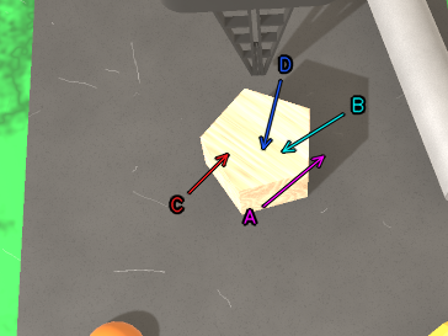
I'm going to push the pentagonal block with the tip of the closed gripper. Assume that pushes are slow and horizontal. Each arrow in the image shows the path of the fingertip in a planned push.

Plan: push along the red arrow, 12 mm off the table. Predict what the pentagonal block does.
It slides, and turns clockwise by about 20° (seen from above).
